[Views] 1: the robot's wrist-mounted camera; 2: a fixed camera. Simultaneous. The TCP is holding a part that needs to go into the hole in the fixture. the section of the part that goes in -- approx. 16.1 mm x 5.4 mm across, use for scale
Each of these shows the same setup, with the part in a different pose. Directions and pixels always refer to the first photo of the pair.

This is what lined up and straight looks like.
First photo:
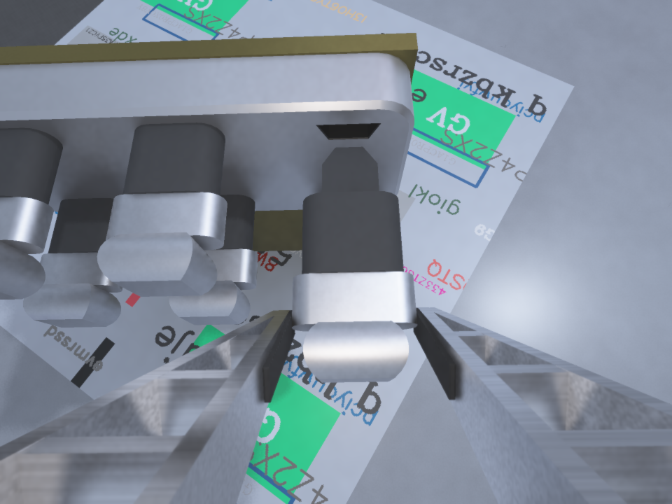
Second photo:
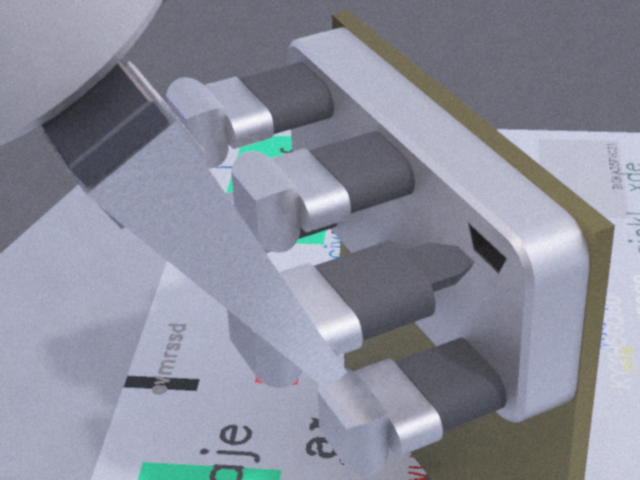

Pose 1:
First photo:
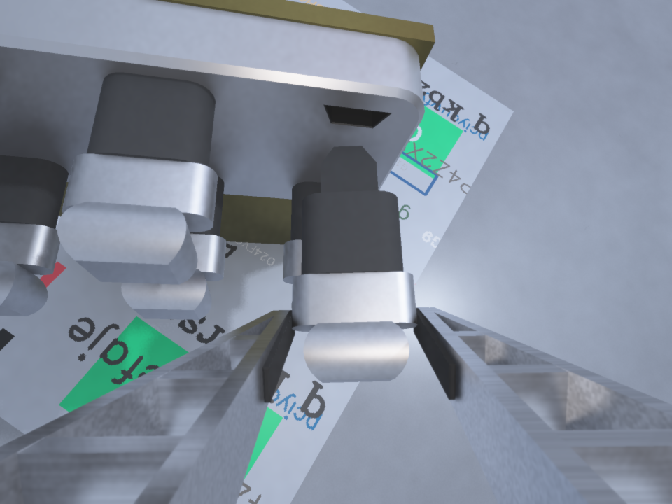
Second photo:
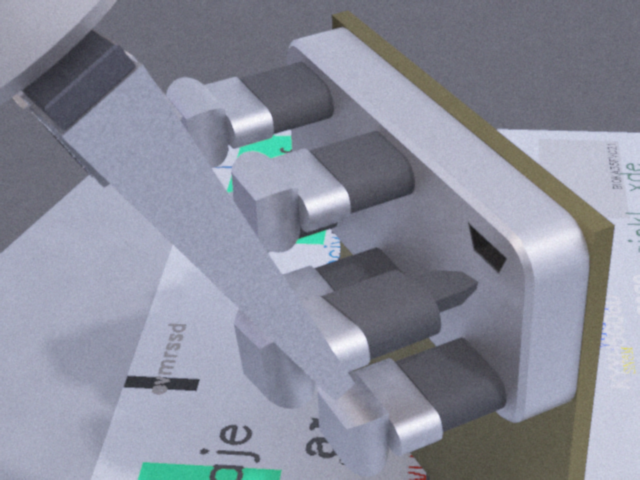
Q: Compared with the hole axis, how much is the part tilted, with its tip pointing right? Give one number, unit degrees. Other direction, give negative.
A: 0
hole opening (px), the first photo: (355, 117)

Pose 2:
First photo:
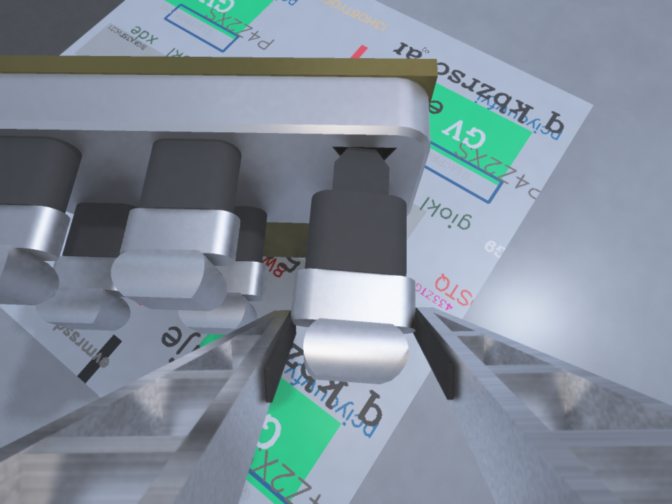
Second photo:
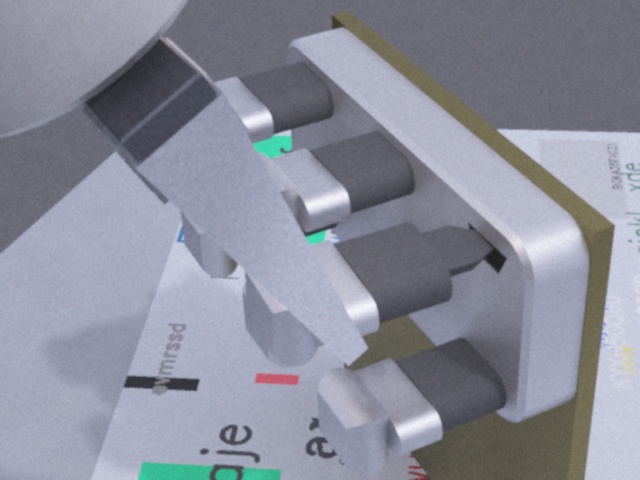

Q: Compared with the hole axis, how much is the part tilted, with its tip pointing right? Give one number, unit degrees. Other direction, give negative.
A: 1
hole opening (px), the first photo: (364, 154)

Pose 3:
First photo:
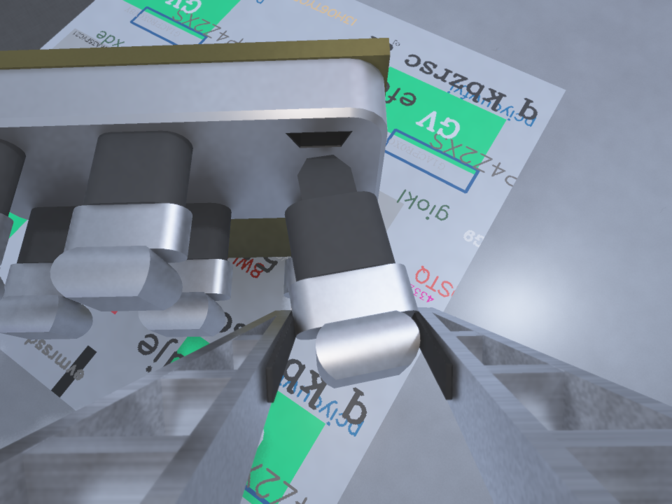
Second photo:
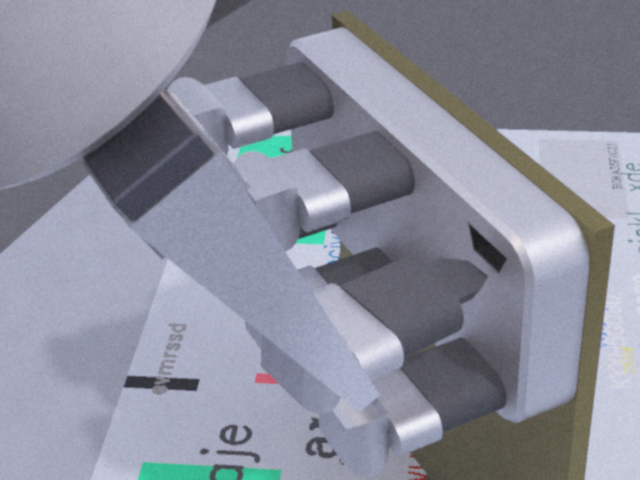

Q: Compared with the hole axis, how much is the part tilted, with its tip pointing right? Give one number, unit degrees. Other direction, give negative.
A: -11
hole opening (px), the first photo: (319, 139)

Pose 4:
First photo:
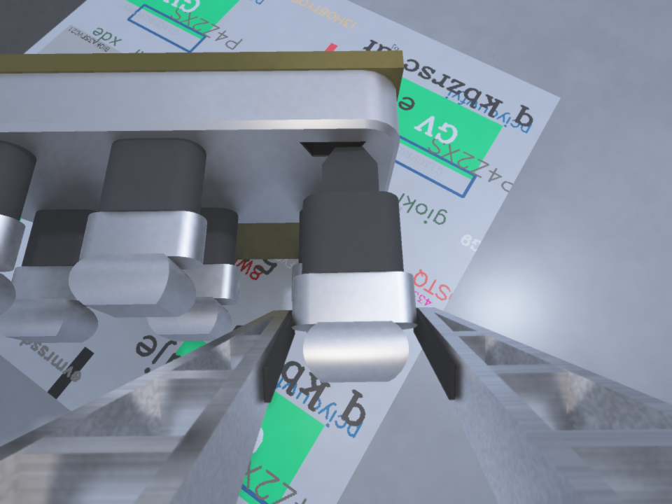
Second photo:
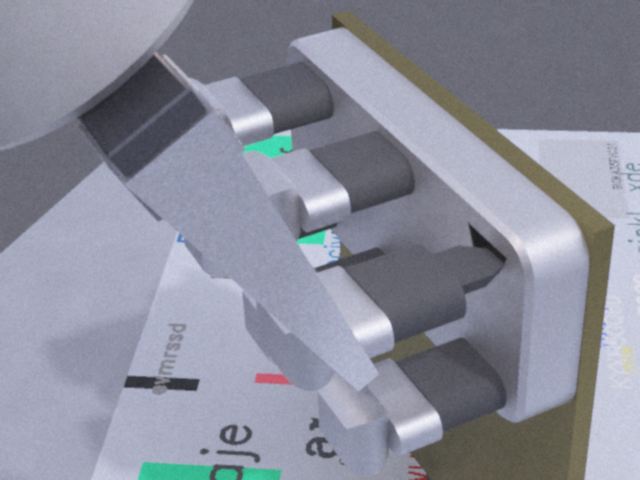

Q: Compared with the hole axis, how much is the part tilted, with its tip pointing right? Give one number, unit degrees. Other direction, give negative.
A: 0
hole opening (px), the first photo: (332, 149)
